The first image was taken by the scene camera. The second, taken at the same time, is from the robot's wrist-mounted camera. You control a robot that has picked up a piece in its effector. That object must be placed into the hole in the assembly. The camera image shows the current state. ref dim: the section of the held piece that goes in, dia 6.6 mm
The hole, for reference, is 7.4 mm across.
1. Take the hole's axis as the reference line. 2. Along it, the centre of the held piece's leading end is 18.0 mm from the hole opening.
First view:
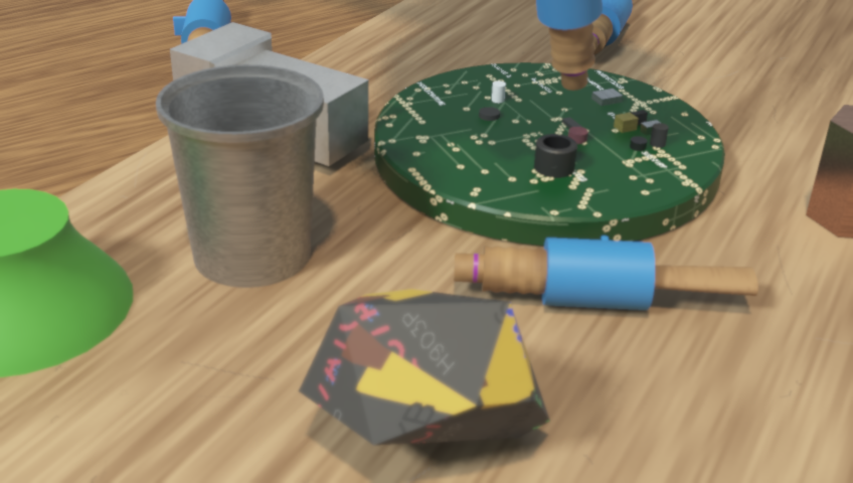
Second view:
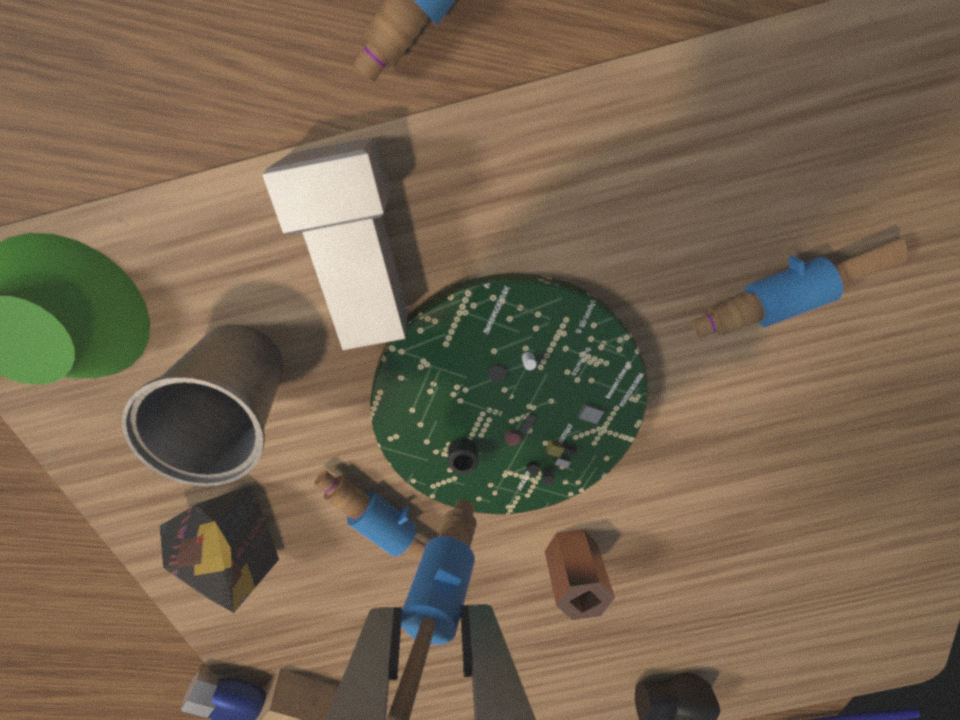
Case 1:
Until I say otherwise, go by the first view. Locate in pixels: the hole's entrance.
(556, 142)
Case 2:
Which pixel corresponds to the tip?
(574, 82)
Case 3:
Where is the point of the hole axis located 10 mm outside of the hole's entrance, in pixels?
(560, 107)
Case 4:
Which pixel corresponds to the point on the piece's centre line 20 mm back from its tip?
(569, 13)
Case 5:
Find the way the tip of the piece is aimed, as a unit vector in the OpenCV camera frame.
[0.16, 0.71, 0.68]
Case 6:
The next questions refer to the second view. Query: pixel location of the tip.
(465, 506)
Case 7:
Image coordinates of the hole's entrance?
(463, 462)
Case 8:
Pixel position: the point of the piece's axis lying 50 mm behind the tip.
(420, 647)
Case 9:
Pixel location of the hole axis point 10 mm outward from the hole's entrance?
(464, 481)
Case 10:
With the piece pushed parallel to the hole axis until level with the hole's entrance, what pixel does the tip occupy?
(462, 470)
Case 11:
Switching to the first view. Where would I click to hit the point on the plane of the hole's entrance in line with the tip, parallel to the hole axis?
(567, 147)
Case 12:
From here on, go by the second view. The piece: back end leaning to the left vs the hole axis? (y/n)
yes
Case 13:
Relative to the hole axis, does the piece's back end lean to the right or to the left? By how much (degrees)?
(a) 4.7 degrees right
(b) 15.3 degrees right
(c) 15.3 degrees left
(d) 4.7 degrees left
c
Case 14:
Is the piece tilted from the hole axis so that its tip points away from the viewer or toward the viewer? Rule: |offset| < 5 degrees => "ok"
ok
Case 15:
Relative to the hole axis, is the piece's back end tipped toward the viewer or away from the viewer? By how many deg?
toward, 0.8 degrees
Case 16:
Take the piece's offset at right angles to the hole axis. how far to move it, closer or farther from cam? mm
closer, 3.6 mm
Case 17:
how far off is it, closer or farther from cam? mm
farther, 3.6 mm
